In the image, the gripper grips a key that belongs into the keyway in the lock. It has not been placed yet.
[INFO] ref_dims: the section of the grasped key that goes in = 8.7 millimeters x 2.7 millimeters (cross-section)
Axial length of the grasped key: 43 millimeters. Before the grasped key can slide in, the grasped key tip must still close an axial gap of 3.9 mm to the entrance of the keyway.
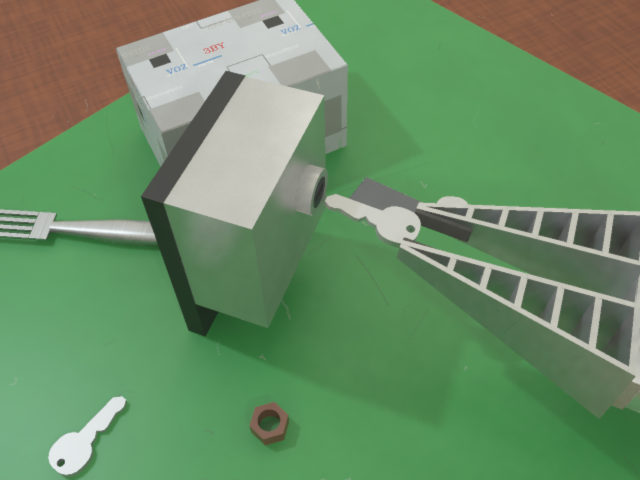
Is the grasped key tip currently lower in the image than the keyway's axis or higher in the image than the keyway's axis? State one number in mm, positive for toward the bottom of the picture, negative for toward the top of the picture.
2.8
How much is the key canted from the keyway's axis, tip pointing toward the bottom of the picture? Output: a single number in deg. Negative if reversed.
-4
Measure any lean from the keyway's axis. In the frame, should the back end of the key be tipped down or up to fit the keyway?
up
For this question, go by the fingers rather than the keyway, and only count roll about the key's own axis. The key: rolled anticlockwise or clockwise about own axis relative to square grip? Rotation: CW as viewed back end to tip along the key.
anticlockwise
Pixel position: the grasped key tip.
(325, 200)
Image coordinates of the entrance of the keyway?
(319, 192)
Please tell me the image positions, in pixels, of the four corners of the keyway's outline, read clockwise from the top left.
(323, 182), (323, 187), (315, 202), (315, 197)
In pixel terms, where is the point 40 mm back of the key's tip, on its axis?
(411, 231)
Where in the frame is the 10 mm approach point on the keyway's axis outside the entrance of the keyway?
(340, 198)
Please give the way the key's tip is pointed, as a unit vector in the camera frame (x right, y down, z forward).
[-0.92, -0.35, 0.19]
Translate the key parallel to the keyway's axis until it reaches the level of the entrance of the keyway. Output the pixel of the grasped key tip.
(317, 198)
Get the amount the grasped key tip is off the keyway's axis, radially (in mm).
2.8 mm
